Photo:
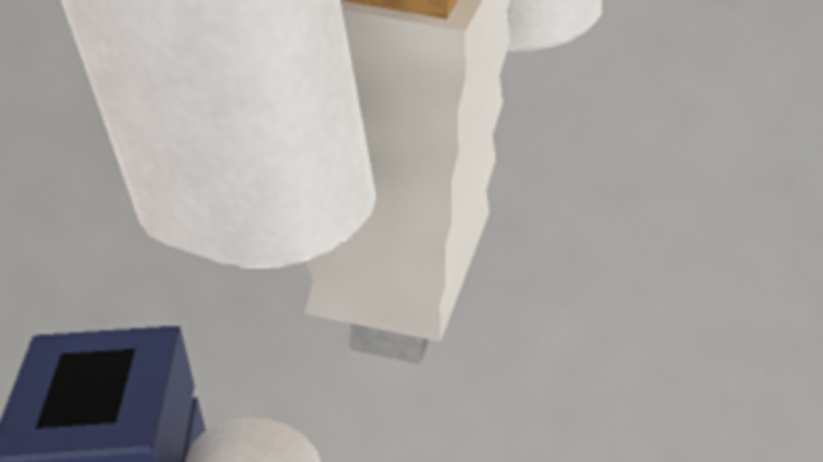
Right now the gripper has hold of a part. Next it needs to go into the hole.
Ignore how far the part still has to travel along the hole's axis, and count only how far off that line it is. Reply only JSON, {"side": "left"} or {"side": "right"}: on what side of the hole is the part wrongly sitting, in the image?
{"side": "right"}

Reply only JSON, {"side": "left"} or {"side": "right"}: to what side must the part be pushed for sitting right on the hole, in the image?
{"side": "left"}

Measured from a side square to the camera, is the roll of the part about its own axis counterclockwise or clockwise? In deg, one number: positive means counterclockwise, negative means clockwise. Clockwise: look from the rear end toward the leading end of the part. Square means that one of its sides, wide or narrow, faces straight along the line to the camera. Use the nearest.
-12

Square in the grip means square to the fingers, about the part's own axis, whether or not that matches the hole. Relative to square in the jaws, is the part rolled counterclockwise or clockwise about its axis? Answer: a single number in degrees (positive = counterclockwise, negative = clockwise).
20

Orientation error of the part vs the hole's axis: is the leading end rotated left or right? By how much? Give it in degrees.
left, 7°

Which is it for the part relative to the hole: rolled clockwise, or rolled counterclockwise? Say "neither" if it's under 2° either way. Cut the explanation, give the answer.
clockwise

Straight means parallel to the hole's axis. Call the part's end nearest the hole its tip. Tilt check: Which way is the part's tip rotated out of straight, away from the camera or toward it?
The tip is rotated 3° away from the camera.

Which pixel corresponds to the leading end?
[399, 325]

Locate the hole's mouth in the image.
[87, 386]

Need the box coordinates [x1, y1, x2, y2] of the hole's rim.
[34, 348, 135, 429]

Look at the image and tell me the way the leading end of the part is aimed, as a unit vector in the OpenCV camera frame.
[-0.10, 0.77, 0.63]

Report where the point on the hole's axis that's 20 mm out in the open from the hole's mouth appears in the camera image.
[26, 202]

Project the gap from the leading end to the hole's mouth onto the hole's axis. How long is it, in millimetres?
5 mm

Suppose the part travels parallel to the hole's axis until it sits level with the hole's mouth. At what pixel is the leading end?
[403, 370]
